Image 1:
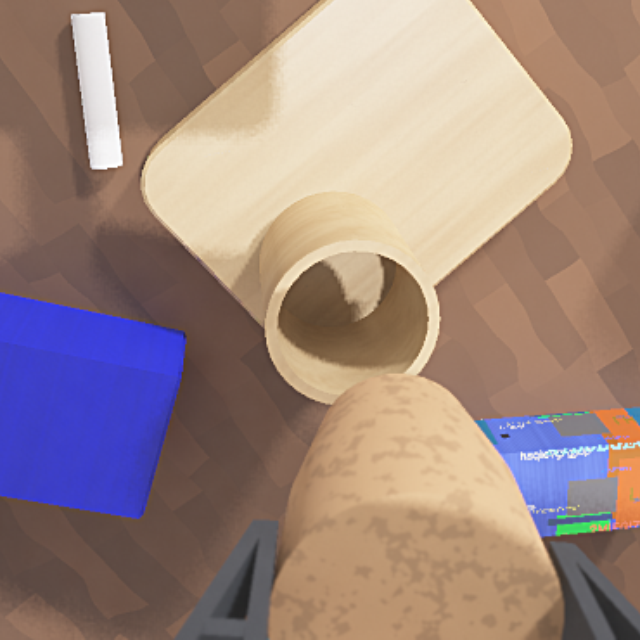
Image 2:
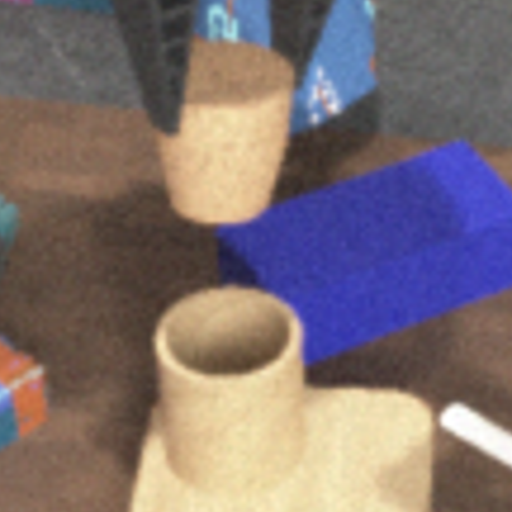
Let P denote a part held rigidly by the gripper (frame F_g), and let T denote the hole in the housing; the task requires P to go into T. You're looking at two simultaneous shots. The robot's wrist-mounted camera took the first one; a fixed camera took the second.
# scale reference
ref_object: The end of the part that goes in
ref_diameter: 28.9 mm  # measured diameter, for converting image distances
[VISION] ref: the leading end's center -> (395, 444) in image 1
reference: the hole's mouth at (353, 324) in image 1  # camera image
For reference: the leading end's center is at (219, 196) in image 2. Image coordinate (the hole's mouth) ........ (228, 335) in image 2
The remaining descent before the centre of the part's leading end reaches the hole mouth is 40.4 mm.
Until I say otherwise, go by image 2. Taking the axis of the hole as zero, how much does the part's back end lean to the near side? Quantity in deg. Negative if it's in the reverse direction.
-5.9
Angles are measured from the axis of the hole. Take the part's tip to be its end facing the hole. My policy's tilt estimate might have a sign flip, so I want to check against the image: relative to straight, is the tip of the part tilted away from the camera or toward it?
The tip is tilted toward the camera.
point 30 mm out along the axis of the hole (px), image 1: (382, 406)
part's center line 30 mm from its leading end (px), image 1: (415, 614)
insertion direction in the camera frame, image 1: [-0.14, -0.17, 0.98]
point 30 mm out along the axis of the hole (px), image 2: (221, 233)
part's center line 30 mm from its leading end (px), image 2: (223, 78)
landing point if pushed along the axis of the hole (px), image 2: (228, 335)
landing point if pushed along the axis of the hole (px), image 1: (353, 324)
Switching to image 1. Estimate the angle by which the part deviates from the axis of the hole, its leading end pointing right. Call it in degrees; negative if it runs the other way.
+7.5
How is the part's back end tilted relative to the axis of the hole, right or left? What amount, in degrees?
left, 7.5°
